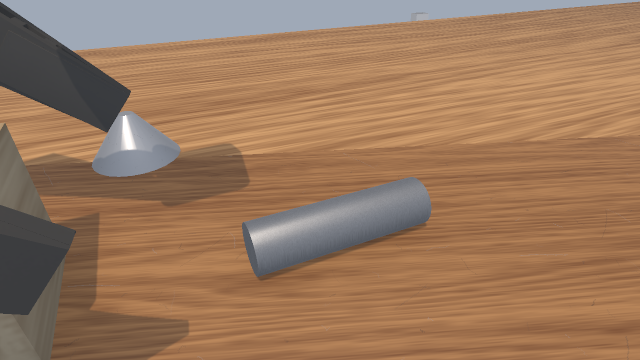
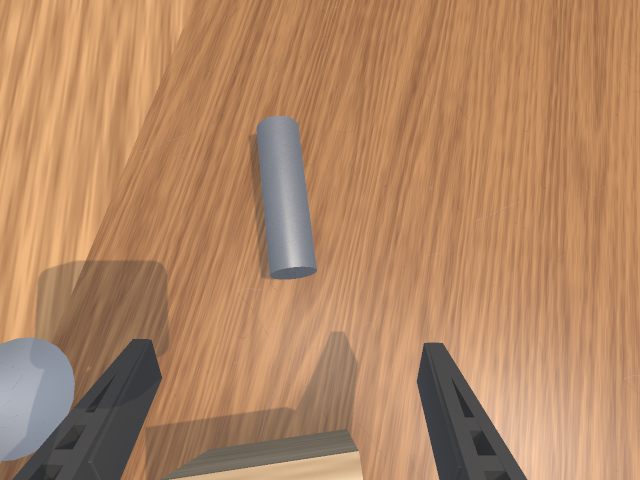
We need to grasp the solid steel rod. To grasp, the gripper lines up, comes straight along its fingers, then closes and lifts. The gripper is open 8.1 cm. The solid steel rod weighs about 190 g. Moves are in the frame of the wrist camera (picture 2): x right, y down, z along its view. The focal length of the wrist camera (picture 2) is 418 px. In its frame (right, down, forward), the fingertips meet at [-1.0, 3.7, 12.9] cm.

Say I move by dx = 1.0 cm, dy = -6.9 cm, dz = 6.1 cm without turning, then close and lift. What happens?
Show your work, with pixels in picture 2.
Open fingertips: [231, 168] and [409, 170]
Their height above the table: 1.7 cm
Way in: clear.
The fingers overlap it by 1.5 cm from their tips.
Width at the pads: 1.9 cm
Once gripped, the pads press on it about 5° from head-on.
Weight: about 190 g
Center of mass: [285, 196]
The pads can hold that.
Answer: It's held firmly, and lifts cleanly.
